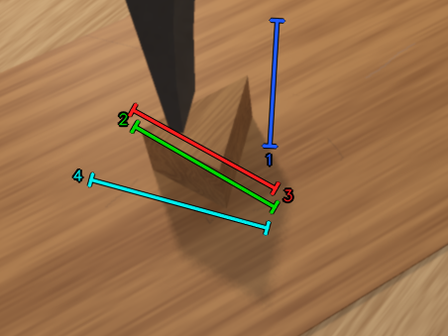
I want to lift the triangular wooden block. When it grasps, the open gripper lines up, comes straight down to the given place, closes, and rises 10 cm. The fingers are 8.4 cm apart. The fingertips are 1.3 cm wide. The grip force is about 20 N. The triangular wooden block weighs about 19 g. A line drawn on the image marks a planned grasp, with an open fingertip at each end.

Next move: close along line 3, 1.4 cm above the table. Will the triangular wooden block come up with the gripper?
Yes.
